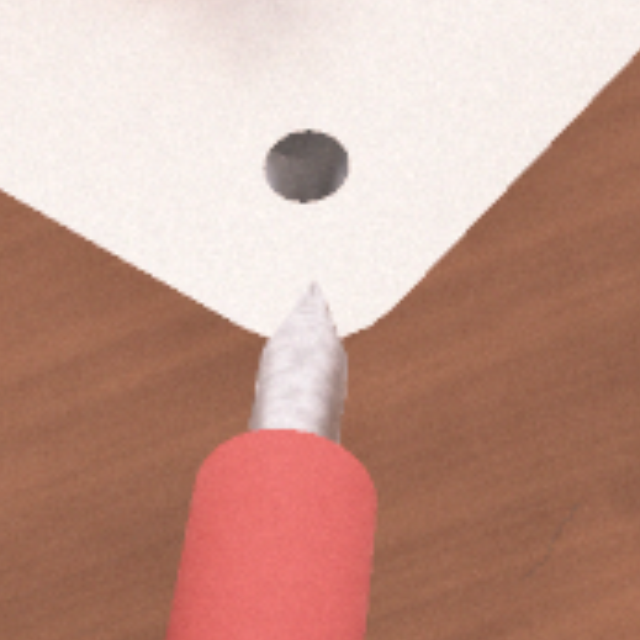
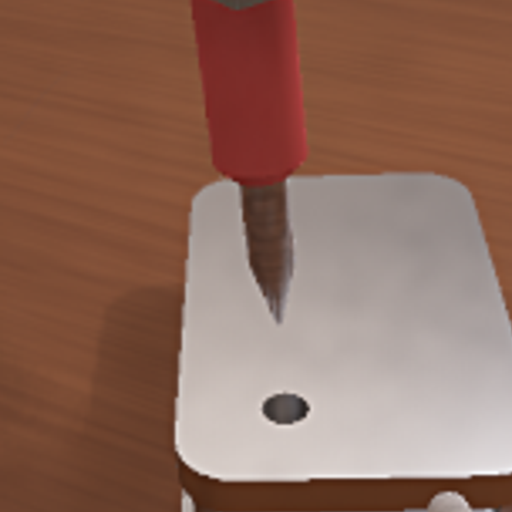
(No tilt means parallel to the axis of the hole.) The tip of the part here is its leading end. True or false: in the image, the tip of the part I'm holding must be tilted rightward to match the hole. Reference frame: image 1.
False
